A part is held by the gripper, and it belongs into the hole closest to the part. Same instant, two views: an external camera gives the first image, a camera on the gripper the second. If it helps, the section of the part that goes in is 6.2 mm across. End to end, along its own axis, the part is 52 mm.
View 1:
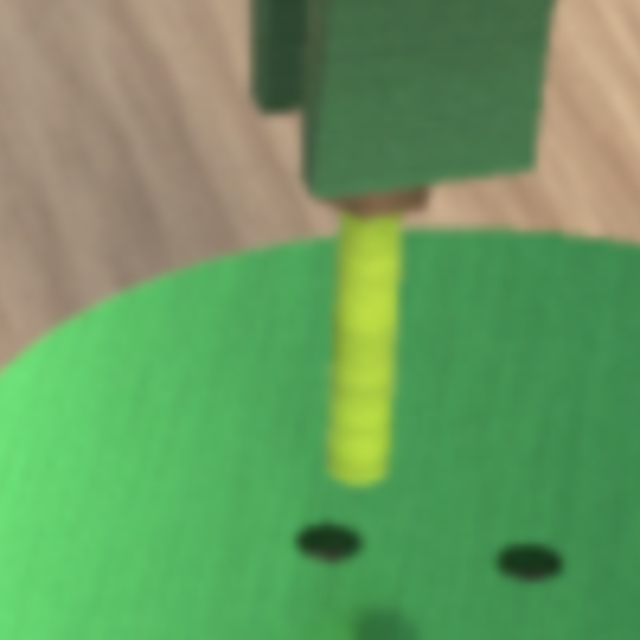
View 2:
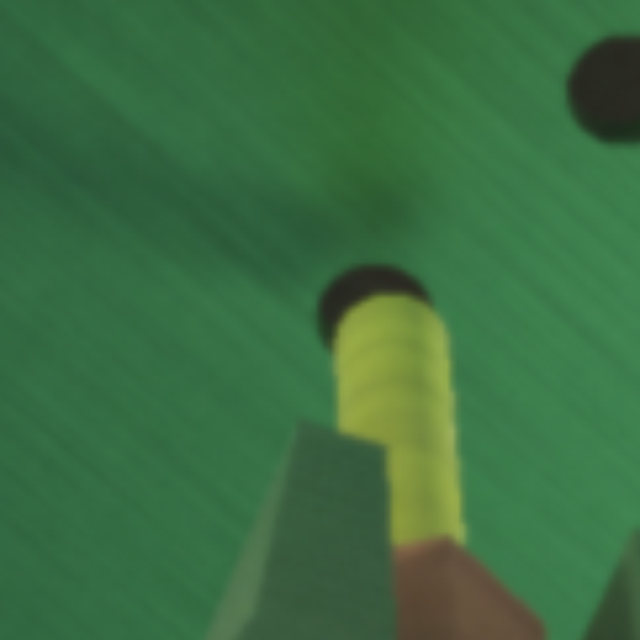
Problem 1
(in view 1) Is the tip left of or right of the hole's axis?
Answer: Right
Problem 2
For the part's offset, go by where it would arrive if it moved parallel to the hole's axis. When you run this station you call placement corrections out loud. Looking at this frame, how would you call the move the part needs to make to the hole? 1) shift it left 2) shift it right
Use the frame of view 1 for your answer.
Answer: 1
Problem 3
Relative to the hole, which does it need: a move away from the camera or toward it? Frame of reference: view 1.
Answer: toward
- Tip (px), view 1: (357, 465)
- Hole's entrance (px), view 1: (328, 542)
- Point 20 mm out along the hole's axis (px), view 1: (337, 373)
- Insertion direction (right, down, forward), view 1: [-0.05, 0.91, 0.42]
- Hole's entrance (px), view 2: (375, 317)
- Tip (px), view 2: (391, 345)
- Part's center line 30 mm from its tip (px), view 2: (406, 623)
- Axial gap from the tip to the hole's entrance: 8.6 mm
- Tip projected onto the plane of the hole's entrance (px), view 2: (388, 278)
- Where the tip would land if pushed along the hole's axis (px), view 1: (353, 537)
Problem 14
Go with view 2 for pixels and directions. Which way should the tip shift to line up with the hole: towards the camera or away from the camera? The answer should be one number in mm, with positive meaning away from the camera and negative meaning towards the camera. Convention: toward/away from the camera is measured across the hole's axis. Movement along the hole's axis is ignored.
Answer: 2.5
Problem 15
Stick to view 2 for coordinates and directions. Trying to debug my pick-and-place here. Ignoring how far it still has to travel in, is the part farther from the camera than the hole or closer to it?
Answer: Closer
